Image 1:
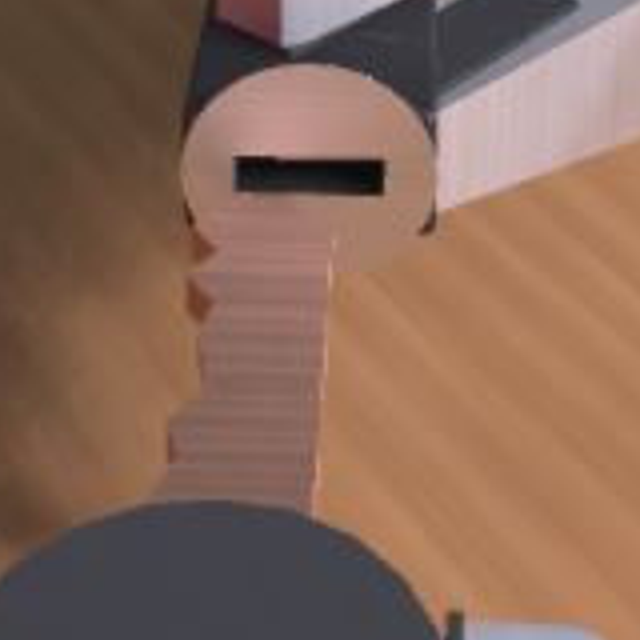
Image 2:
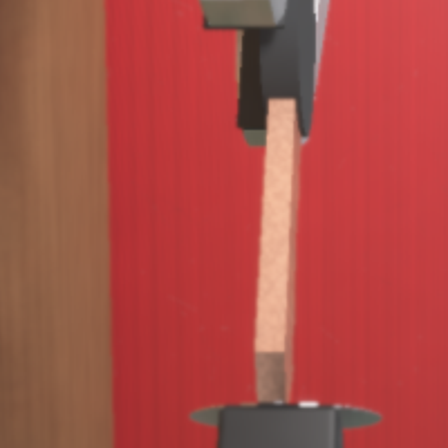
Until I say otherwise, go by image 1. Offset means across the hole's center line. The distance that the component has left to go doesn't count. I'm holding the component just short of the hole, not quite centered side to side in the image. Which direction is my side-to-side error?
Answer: Leftward.
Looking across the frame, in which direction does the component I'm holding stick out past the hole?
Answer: To the left.
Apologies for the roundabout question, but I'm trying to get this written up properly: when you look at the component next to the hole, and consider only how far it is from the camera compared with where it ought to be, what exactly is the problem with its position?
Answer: It's too far from the camera
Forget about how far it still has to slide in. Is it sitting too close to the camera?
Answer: No
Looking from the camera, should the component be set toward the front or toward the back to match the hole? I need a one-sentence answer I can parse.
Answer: It should be set toward the front.
